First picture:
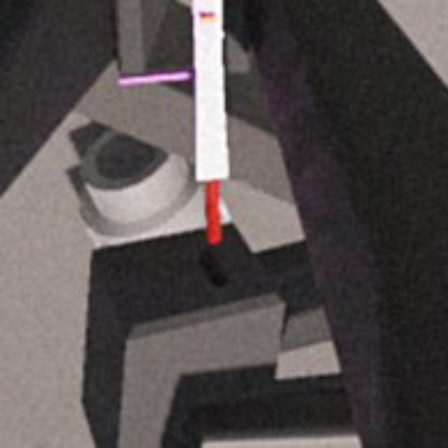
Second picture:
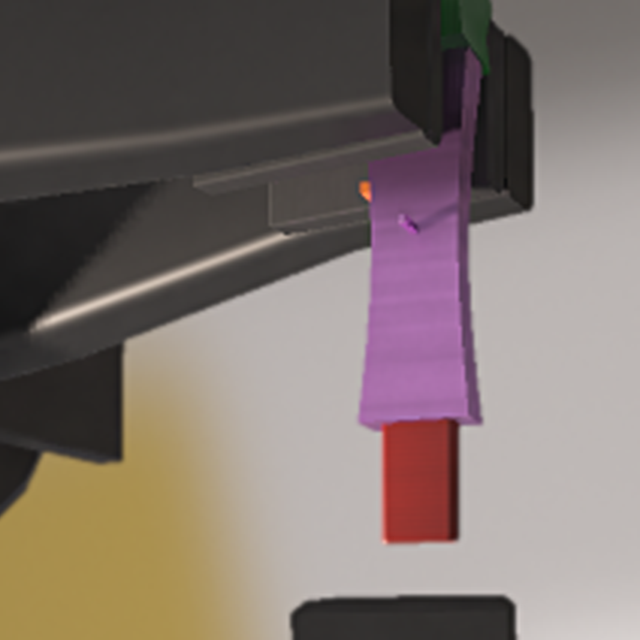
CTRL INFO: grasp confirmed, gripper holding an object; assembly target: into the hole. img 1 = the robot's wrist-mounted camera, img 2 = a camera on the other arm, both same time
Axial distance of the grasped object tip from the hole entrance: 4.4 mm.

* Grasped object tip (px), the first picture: (212, 225)
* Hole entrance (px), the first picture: (212, 268)
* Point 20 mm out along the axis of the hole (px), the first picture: (227, 114)
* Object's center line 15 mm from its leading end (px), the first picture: (209, 113)
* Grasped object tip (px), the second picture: (420, 542)
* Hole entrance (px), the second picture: (399, 598)
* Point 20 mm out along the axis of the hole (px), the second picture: (394, 345)
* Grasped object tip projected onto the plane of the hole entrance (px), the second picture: (421, 598)
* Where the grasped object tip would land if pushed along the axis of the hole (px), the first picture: (209, 258)

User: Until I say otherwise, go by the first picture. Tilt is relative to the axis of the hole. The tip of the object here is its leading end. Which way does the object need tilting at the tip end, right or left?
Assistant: Left

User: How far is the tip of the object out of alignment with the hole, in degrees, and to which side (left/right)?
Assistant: 6 degrees, right

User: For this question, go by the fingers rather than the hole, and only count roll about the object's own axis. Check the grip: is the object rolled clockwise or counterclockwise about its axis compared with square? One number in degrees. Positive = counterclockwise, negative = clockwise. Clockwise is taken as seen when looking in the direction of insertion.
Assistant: 10

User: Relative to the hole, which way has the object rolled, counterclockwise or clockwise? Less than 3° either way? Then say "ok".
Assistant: Clockwise

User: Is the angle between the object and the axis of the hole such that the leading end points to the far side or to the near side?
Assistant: Far side

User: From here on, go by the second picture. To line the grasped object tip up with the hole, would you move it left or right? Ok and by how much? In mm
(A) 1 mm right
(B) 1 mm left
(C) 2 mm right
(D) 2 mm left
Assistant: D
